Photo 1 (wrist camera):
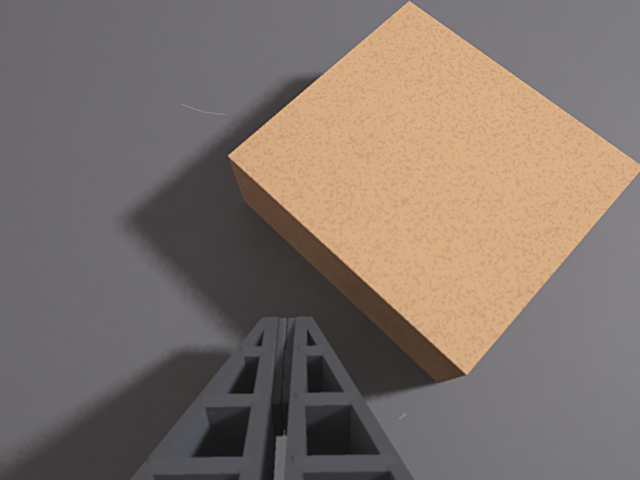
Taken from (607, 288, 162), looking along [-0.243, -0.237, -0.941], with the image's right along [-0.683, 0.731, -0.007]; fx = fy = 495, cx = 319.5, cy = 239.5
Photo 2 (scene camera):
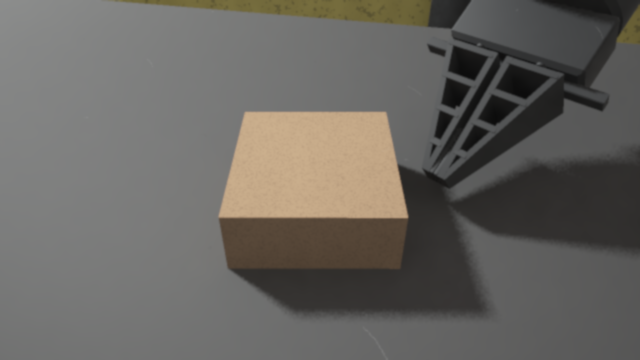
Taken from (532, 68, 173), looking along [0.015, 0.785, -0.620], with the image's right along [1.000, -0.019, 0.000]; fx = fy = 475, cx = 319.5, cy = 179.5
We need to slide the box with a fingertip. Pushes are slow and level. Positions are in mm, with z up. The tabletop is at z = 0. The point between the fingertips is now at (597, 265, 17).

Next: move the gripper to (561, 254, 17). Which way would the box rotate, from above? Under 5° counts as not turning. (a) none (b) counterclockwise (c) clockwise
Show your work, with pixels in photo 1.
The push goes from (288, 334) to (342, 225).
In photo 1, it goes mostly up.
The center of mass is at (423, 186).
The push's line passes left of the center of mass.
Pushing up, left of the center of mass, turns it clockwise.
Answer: c

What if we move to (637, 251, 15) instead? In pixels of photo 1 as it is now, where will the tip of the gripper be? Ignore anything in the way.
(157, 405)
